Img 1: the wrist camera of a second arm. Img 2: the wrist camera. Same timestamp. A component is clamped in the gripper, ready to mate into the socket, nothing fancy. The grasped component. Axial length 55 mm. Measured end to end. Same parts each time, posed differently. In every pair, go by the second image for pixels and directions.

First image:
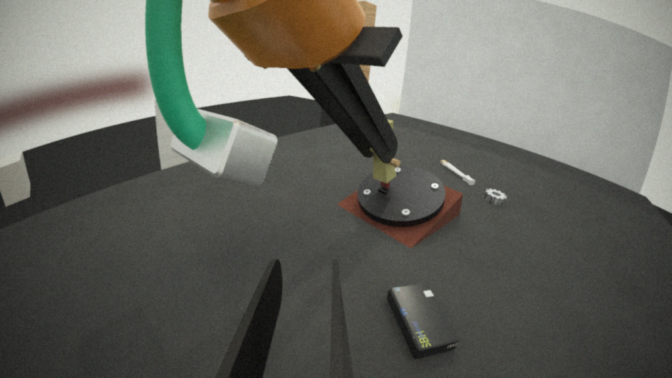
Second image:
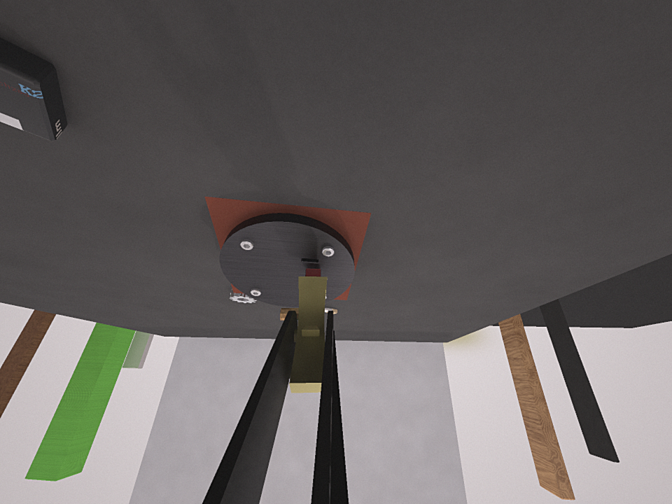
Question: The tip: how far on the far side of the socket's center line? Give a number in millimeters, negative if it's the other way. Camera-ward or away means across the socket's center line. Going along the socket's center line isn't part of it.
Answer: 6
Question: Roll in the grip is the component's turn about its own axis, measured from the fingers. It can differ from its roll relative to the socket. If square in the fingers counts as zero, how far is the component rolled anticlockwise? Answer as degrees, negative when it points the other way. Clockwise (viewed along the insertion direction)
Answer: -4
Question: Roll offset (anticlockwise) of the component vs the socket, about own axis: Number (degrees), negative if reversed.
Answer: 3
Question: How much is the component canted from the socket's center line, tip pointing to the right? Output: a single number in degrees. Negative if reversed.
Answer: -2
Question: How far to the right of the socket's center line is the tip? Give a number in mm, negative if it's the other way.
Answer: 2
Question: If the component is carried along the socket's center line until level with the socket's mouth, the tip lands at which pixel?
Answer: [313, 268]
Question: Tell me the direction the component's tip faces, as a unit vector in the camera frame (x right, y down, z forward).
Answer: [-0.04, -0.73, 0.68]

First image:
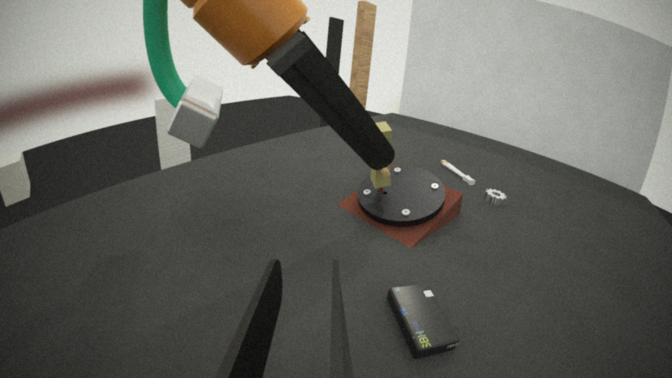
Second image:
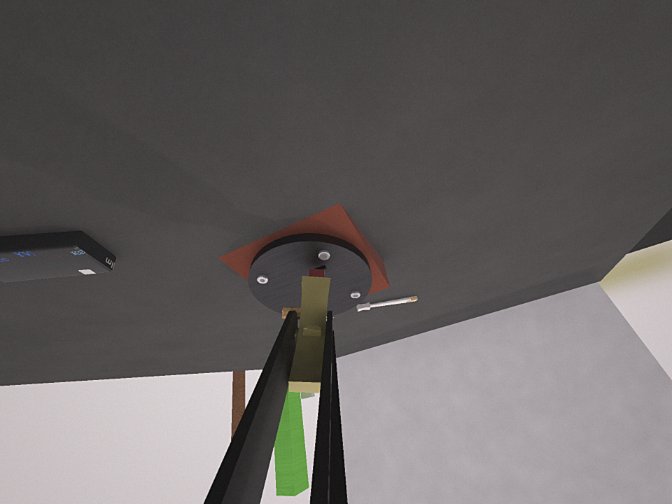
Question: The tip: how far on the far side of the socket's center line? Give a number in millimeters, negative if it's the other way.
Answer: -2
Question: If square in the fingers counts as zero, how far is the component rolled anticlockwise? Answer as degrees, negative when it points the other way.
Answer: -7
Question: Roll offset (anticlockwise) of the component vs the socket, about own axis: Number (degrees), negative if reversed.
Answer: -33
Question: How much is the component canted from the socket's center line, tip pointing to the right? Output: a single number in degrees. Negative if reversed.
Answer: 3
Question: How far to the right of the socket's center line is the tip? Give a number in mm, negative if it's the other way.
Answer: -1
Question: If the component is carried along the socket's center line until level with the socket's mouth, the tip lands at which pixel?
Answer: [316, 267]
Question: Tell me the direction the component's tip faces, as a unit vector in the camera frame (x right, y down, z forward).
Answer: [0.00, -0.72, 0.70]

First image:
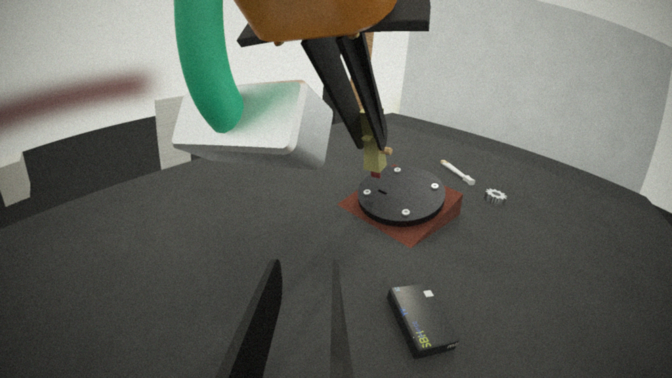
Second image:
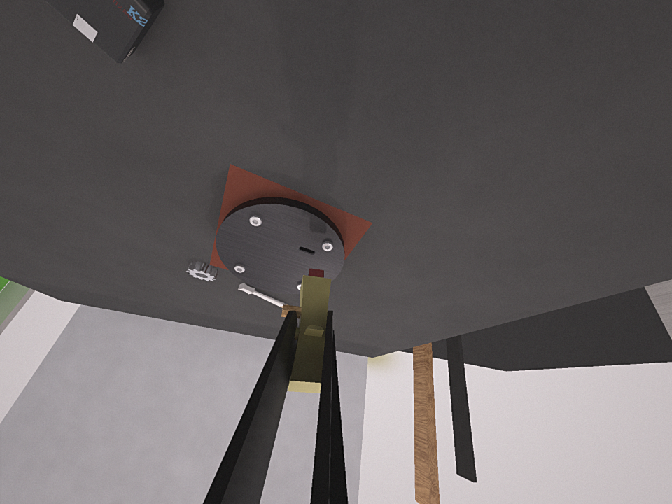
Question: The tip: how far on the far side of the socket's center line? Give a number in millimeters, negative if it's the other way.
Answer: 3
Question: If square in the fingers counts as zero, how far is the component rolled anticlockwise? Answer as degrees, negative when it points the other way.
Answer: -13
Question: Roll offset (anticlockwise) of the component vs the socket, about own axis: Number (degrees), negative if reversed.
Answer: 14
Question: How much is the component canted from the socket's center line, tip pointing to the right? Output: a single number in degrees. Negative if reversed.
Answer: 0
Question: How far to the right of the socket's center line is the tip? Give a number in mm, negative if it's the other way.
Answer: 6
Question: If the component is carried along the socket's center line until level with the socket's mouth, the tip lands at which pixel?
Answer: [317, 255]
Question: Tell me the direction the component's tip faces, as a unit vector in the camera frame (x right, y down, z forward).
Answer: [0.00, -0.72, 0.70]

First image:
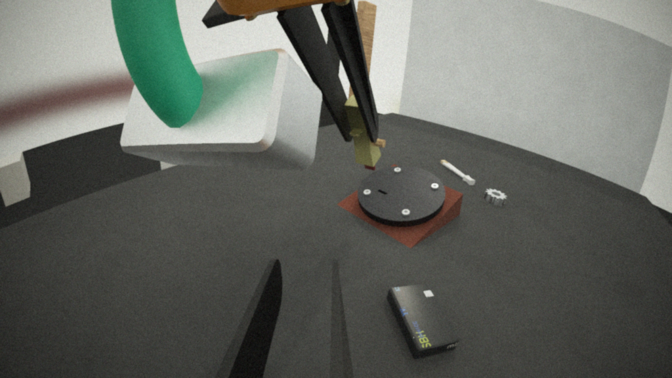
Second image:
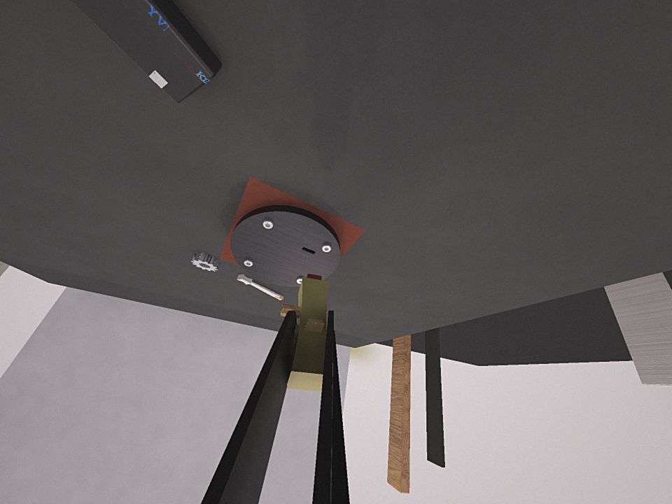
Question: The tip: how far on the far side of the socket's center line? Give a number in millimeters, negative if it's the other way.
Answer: -10
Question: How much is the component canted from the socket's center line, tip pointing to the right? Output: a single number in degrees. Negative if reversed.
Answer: -1
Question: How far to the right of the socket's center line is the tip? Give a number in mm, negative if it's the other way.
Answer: 5
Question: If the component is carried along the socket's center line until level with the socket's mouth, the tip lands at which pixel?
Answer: [317, 240]
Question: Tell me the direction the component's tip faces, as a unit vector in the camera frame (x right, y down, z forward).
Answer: [-0.03, -0.60, 0.80]

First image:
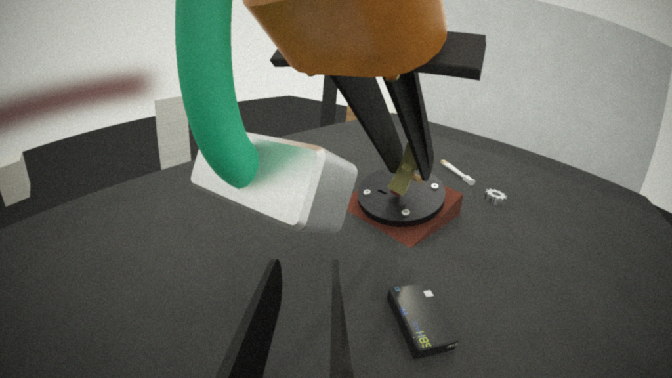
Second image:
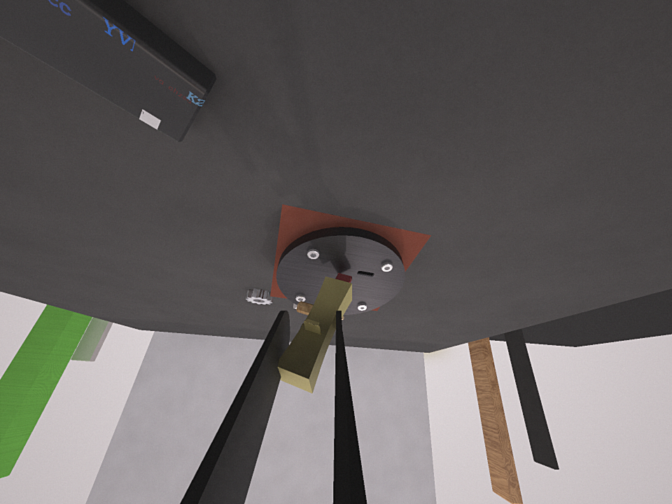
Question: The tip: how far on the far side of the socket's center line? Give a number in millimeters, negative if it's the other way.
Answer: -1
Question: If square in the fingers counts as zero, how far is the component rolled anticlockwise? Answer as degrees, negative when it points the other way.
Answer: 2
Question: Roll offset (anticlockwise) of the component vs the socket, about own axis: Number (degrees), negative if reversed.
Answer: 18
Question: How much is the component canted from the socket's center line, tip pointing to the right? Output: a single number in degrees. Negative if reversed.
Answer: 21
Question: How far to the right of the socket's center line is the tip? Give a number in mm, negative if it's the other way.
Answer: -11
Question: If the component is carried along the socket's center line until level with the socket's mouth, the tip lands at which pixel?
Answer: [345, 273]
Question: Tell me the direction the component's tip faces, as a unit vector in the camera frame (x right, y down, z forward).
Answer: [0.36, -0.61, 0.70]

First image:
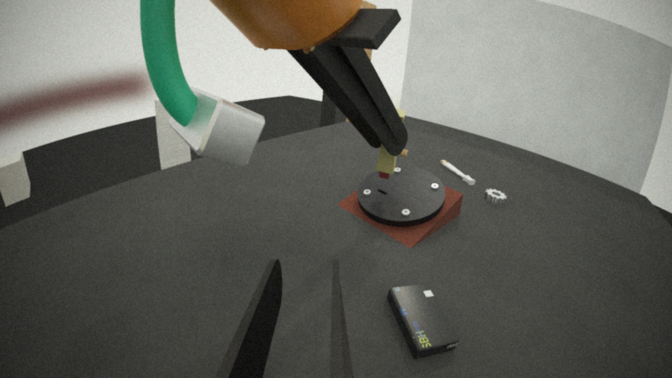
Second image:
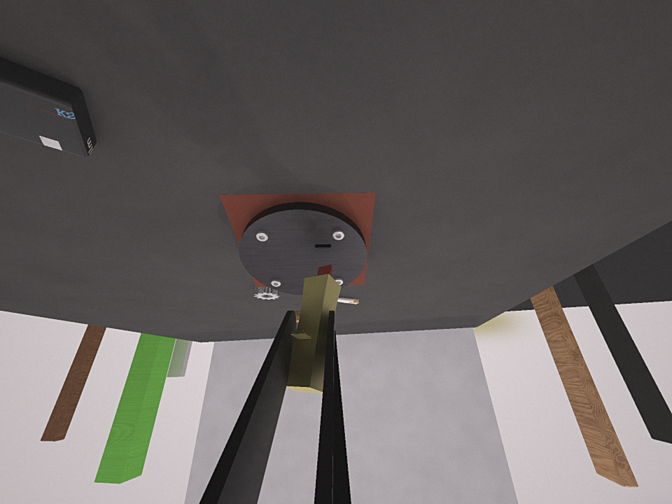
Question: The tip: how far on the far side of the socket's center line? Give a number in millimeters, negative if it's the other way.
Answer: 4
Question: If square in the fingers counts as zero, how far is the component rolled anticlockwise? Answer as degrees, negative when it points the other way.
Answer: 28
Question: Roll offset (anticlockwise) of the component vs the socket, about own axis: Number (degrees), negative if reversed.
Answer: 28
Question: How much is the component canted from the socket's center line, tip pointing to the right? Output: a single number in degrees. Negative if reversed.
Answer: 8
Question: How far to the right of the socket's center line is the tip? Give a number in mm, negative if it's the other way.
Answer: 2
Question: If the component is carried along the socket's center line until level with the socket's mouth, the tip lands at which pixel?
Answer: [325, 251]
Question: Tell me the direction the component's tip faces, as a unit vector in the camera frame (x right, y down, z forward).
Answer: [0.12, -0.80, 0.59]
